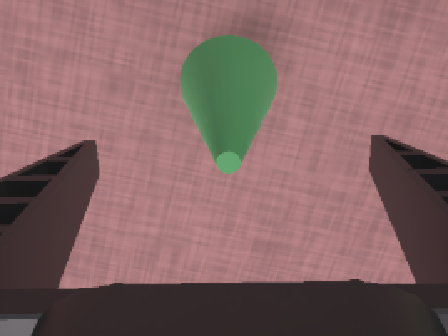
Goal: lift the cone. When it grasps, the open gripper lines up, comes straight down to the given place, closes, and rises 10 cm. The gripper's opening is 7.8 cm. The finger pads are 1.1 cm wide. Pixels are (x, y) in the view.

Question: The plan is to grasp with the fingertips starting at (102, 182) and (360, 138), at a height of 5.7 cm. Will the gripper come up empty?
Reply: No
